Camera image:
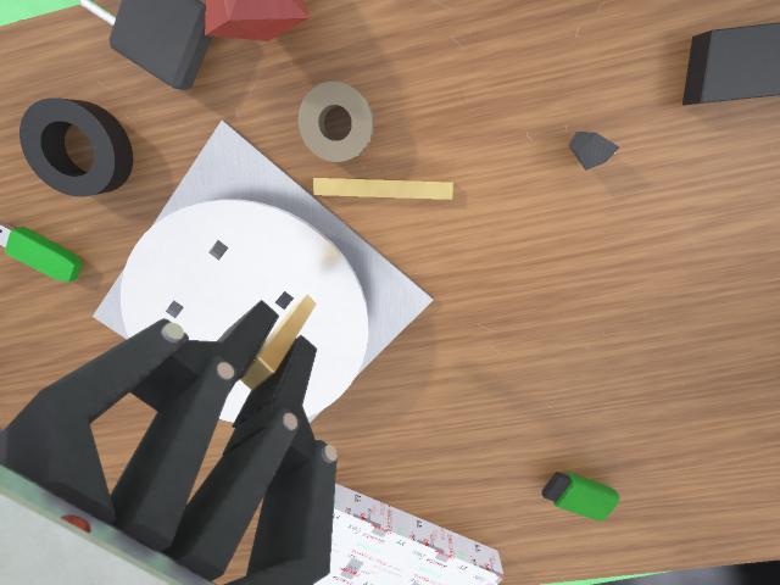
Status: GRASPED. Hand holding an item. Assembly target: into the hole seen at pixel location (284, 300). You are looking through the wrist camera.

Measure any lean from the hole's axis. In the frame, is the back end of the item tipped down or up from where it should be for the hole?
up
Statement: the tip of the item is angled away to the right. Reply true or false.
false
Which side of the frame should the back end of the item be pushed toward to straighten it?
Left
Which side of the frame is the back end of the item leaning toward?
Right
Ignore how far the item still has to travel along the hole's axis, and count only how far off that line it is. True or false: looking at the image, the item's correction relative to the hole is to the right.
False
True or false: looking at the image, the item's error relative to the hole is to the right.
True
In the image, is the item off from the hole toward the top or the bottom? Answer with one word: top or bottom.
top
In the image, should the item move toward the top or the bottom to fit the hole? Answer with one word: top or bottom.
bottom
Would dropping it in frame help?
Yes
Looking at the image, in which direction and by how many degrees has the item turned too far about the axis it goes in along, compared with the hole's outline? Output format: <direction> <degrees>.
clockwise 8
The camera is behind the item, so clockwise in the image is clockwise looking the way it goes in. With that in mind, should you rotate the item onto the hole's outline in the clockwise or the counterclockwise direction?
Rotate it in the counterclockwise direction.
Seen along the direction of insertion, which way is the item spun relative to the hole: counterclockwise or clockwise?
It's spun clockwise.
